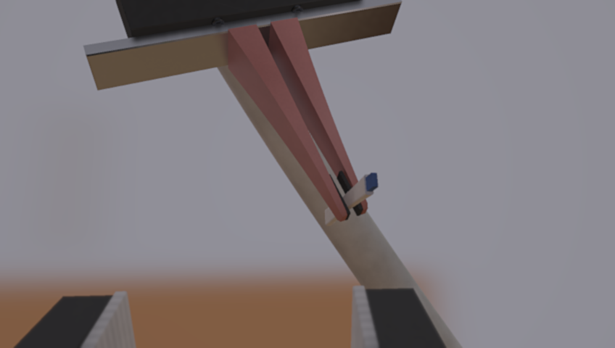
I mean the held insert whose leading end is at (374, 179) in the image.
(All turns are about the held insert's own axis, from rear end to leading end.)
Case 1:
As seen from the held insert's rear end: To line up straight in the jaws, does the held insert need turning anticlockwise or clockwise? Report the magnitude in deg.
clockwise, 18.4 degrees
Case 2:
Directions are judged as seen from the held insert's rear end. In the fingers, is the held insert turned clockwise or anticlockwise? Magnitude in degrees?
anticlockwise, 18.4 degrees
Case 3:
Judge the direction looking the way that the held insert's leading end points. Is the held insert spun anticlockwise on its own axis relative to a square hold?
yes
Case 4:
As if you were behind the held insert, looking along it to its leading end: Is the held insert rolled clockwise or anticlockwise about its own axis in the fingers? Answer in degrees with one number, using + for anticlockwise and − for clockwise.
18.4
